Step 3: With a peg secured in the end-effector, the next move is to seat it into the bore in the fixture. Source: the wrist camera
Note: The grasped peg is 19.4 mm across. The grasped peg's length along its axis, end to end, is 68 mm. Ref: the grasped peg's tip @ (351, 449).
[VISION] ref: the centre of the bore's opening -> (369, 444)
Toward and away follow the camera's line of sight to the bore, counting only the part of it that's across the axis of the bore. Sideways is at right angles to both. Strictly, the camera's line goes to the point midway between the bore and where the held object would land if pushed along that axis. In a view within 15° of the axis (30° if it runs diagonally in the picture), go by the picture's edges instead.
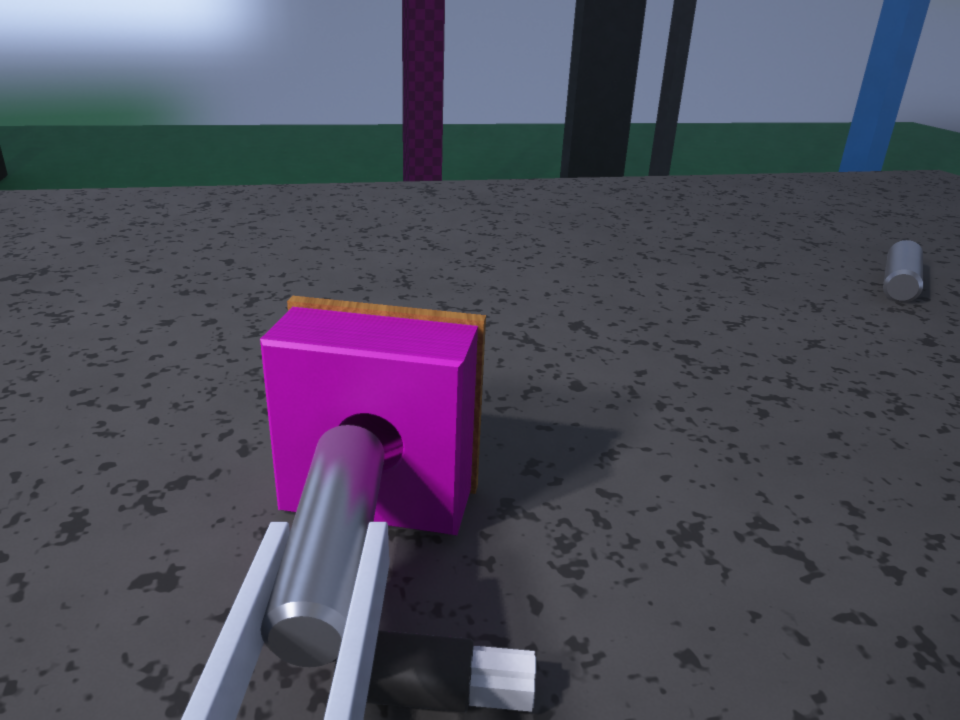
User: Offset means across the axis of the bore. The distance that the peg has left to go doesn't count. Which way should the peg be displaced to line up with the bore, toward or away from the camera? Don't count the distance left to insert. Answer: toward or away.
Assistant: toward
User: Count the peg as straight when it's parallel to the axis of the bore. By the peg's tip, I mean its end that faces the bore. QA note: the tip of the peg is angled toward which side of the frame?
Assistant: Left
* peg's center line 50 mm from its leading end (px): (320, 577)
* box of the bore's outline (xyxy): [337, 414, 402, 472]
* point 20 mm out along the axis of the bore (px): (347, 484)
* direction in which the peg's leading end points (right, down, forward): [0.00, -0.49, 0.87]
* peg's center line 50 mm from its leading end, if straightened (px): (283, 568)
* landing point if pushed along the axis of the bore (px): (354, 444)
